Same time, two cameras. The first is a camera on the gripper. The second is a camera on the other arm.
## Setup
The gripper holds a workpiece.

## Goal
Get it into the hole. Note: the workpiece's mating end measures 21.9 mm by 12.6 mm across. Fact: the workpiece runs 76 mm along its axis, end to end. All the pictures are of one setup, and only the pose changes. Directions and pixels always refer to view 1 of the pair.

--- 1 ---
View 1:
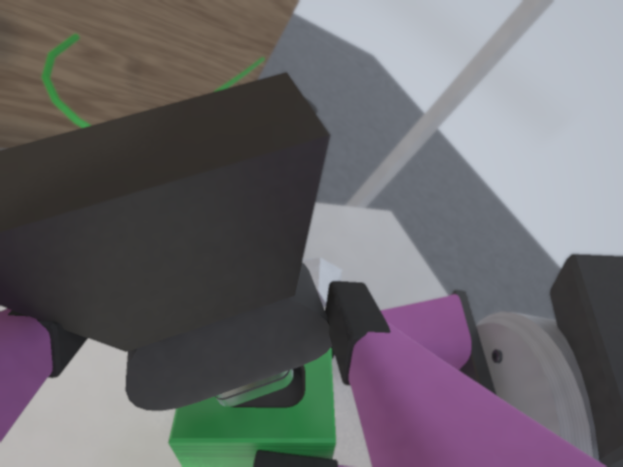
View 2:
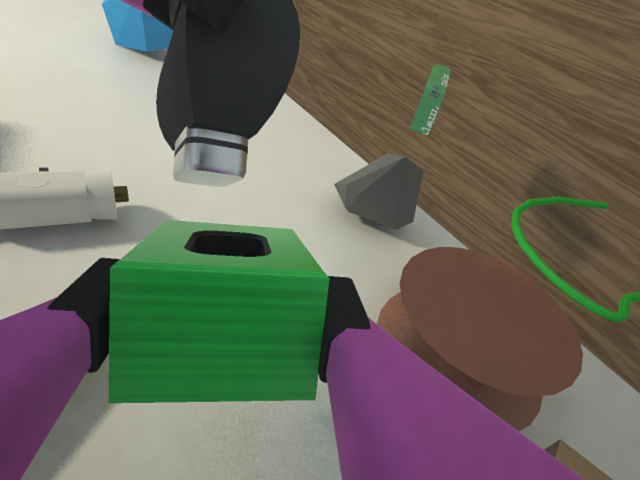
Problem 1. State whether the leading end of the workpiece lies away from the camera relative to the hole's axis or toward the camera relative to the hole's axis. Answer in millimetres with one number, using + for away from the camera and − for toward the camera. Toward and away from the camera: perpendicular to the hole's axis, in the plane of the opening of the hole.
-5.3
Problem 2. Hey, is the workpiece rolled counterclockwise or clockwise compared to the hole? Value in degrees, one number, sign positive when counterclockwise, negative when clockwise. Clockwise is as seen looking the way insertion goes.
15
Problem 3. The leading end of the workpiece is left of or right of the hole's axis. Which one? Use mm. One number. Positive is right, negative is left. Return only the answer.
-2.5

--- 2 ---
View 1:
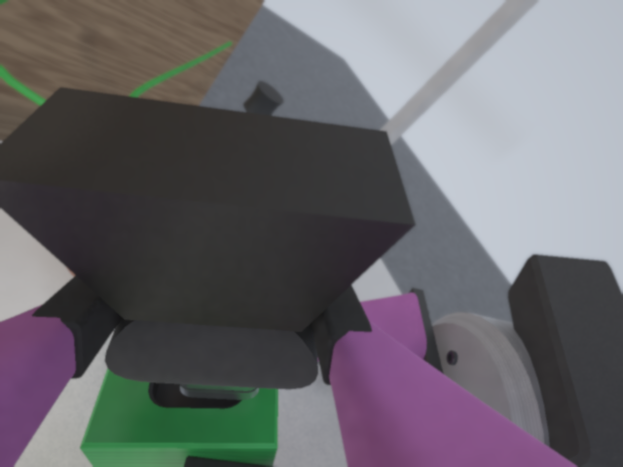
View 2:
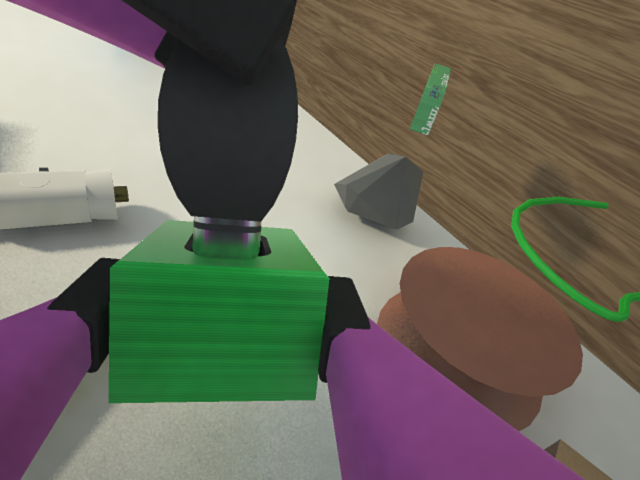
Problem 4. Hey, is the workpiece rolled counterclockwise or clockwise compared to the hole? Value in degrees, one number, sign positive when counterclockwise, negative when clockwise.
-2
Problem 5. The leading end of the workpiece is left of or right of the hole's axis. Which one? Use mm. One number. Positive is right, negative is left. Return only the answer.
5.8
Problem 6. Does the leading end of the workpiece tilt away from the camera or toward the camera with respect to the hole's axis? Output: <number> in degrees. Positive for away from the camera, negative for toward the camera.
0

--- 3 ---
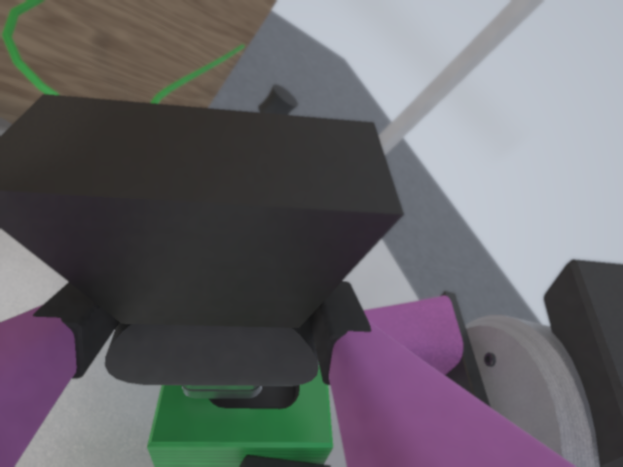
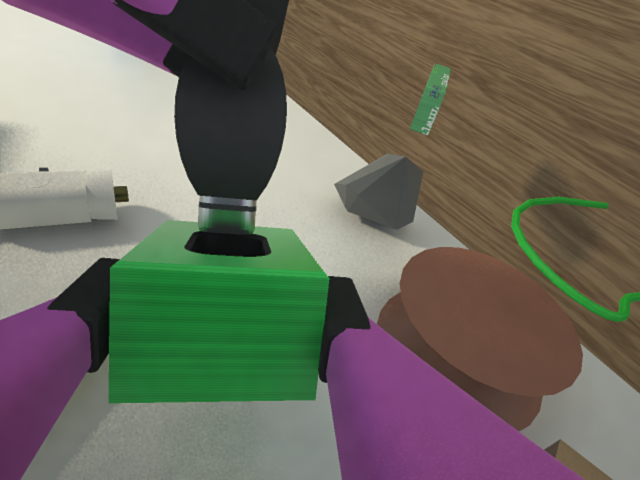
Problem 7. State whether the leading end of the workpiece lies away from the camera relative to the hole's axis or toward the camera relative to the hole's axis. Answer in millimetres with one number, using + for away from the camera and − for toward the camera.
-0.7
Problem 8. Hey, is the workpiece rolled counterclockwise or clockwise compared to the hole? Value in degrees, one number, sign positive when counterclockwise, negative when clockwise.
0
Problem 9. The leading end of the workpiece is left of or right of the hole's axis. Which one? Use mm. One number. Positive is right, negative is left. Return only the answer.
-8.6
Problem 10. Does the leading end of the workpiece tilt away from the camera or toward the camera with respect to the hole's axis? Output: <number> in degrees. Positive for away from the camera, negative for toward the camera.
0

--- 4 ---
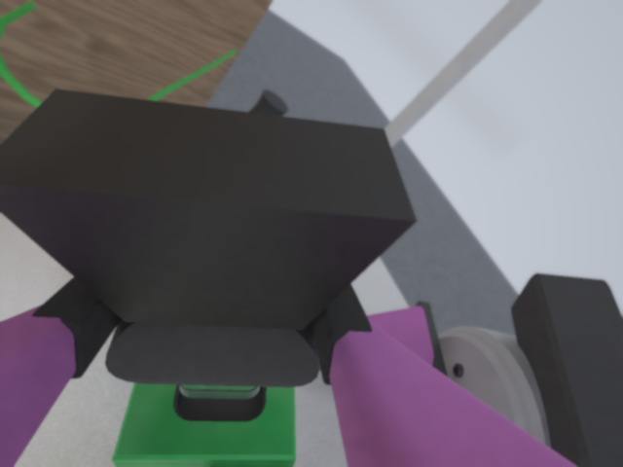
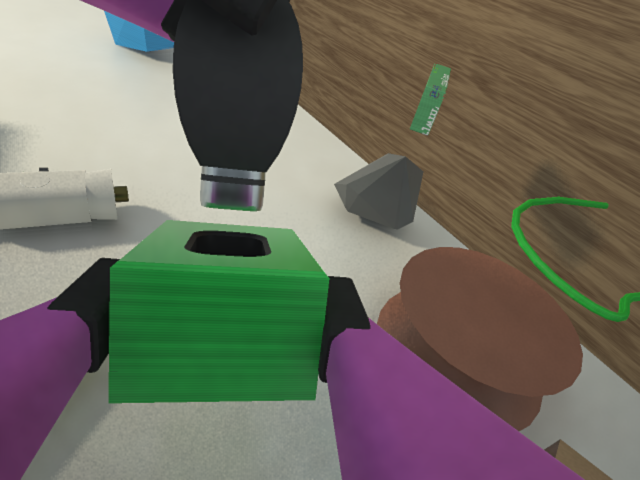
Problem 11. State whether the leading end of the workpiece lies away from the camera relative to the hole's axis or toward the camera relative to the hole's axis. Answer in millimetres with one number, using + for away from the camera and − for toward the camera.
0.0
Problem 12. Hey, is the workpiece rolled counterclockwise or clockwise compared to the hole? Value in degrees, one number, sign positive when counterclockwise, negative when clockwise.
0
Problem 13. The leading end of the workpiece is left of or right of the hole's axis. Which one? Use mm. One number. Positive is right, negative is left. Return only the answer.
0.0
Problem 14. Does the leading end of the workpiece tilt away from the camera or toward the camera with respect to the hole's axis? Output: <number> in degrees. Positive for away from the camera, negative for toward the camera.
0

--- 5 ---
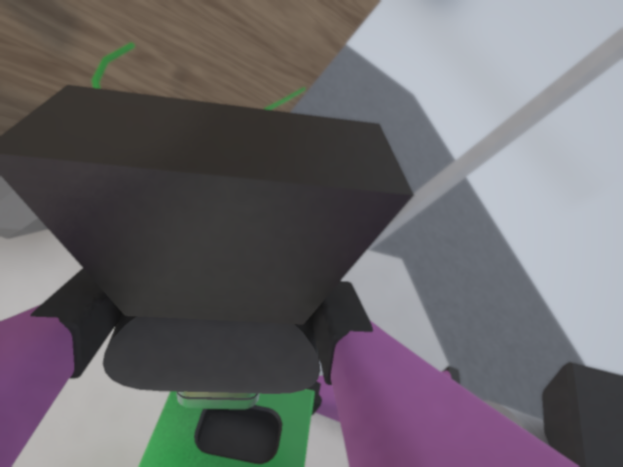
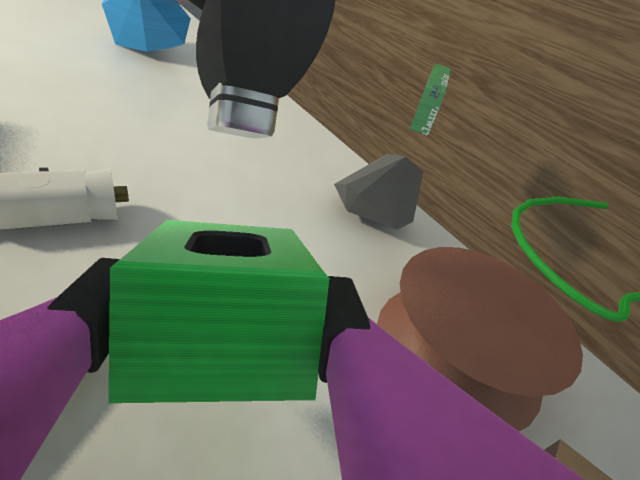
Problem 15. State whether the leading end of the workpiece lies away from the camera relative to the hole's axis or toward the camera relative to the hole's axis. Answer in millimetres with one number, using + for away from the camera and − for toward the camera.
1.8
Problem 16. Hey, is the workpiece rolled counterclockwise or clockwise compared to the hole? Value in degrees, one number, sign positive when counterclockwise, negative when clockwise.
11
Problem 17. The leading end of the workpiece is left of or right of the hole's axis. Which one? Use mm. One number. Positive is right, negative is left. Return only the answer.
-6.2
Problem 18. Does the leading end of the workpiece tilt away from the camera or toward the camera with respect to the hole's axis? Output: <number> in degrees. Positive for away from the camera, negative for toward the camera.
-3
